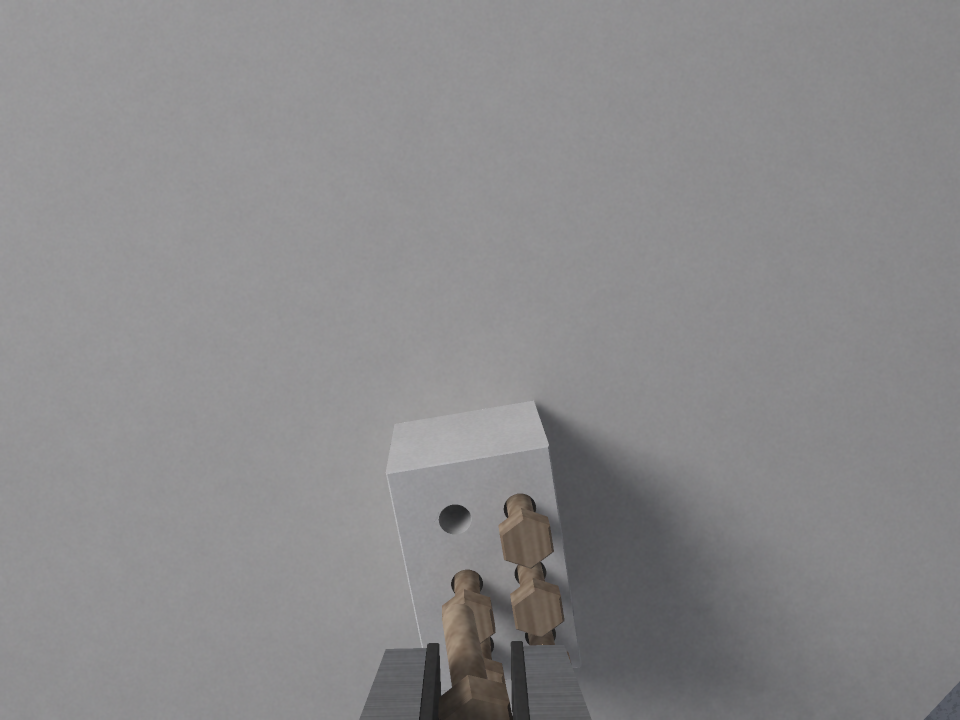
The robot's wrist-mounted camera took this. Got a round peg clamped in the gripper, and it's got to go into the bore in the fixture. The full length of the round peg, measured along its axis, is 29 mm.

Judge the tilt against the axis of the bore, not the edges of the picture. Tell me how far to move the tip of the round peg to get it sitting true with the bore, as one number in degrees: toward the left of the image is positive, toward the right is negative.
-5°

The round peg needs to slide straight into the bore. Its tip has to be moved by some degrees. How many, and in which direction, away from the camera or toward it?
2 degrees, away from the camera.
